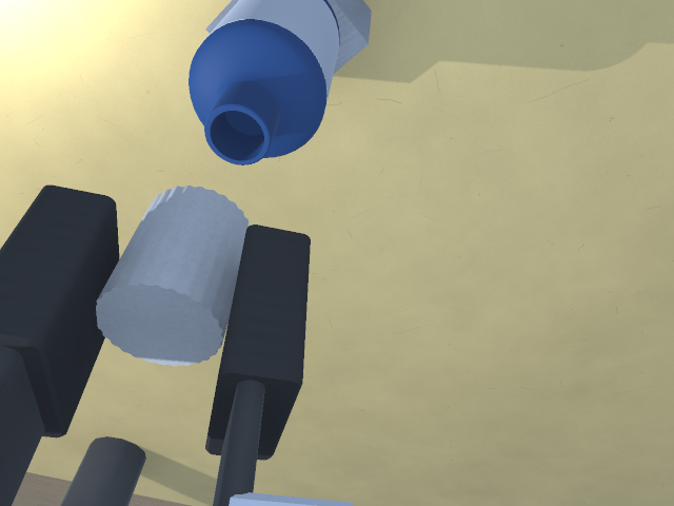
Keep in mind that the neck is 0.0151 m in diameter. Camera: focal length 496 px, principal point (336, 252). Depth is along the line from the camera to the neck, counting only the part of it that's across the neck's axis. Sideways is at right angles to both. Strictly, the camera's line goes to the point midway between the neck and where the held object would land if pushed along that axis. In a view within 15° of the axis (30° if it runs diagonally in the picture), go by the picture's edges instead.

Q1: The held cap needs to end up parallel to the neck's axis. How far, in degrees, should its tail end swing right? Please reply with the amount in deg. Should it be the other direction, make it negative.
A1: -2.1
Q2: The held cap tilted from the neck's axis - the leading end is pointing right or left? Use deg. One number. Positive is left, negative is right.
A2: 2.1
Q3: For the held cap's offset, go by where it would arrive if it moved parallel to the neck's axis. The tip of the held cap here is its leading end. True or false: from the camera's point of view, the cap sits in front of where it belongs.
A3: False
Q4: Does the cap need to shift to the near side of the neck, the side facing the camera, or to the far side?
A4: near
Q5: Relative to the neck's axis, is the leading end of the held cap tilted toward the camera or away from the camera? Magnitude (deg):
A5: Toward, 0.9 degrees
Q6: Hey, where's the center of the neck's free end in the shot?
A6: (237, 136)
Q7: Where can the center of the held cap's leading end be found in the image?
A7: (200, 228)
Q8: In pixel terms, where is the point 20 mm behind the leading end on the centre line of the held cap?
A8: (167, 309)
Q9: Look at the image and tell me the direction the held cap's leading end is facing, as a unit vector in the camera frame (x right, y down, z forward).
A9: [0.05, -0.67, 0.74]
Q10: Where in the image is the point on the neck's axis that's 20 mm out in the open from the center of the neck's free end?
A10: (213, 184)
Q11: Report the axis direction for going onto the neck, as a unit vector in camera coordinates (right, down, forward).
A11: [0.08, -0.65, 0.76]
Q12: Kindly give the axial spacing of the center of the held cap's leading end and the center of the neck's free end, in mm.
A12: 28.6 mm
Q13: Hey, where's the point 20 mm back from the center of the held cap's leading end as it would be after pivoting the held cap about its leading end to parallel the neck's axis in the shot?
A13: (163, 306)
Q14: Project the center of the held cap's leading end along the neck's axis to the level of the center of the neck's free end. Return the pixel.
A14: (235, 152)
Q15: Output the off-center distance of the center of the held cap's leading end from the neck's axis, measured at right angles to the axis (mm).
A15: 4.2 mm
